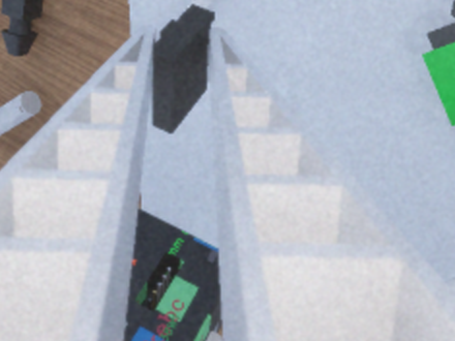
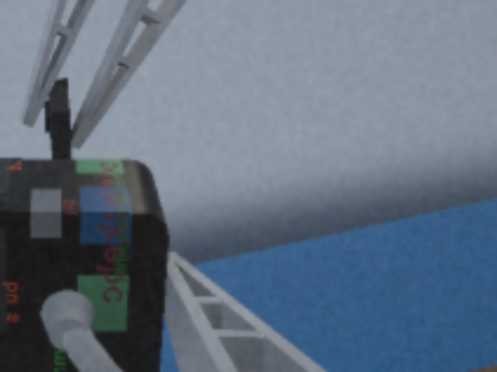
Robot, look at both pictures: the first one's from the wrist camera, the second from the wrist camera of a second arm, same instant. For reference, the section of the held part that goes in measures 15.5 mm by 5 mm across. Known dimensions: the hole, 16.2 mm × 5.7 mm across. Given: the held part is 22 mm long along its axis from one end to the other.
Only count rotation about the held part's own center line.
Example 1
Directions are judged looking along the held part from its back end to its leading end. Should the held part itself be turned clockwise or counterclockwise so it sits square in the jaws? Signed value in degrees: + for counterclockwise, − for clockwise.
29

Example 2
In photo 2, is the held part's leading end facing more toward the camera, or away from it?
Toward

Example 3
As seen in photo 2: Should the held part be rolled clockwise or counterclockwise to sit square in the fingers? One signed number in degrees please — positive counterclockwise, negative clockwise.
-29
